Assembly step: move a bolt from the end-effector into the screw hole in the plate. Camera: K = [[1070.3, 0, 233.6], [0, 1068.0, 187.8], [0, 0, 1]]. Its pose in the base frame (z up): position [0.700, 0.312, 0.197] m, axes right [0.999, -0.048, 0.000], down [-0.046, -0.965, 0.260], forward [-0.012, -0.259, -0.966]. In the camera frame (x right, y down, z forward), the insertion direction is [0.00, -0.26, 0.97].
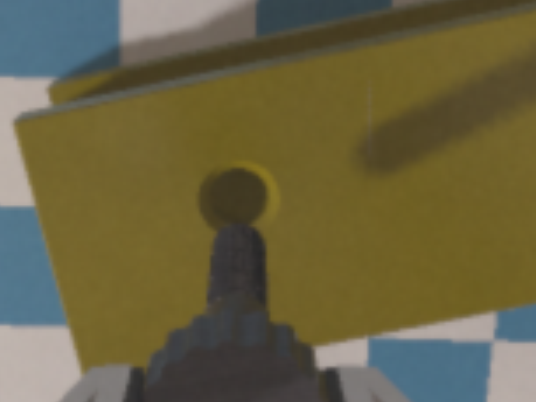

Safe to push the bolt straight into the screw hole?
Not yet. Move the bolt 3.7 mm towards the camera. Then guide it straight in.
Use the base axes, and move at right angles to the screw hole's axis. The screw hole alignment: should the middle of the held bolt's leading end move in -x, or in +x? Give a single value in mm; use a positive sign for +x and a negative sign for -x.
0.2
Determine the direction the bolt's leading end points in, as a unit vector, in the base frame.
[0.02, 0.03, -1.00]
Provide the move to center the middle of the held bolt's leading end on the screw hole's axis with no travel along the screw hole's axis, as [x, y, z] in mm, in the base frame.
[0.2, 3.7, 0.0]
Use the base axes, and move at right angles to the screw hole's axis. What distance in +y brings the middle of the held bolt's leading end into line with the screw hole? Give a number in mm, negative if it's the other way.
3.7
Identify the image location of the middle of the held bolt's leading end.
(238, 247)
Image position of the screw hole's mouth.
(238, 199)
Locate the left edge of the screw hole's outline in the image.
(208, 200)
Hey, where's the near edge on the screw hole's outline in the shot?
(238, 170)
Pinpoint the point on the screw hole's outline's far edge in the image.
(239, 228)
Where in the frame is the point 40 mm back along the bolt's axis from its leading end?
(235, 374)
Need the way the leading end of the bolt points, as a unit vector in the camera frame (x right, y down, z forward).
[0.01, -0.29, 0.96]
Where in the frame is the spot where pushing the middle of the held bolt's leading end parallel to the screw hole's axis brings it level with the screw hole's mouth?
(238, 223)
